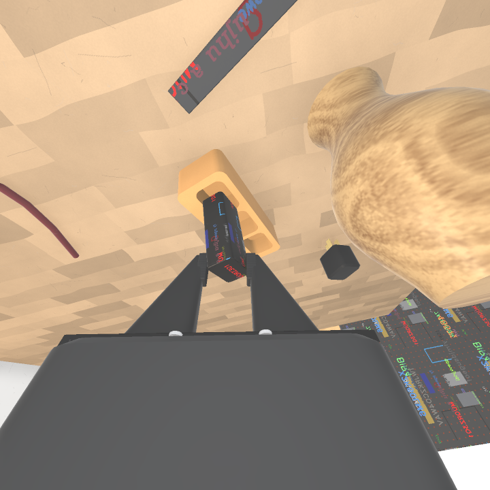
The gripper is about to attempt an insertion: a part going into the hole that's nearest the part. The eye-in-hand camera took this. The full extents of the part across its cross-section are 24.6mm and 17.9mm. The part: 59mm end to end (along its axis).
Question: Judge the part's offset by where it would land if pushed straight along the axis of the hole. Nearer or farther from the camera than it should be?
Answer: farther
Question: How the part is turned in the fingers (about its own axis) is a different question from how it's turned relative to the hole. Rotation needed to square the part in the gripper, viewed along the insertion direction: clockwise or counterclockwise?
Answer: Clockwise
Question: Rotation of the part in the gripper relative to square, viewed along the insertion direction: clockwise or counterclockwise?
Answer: Counterclockwise
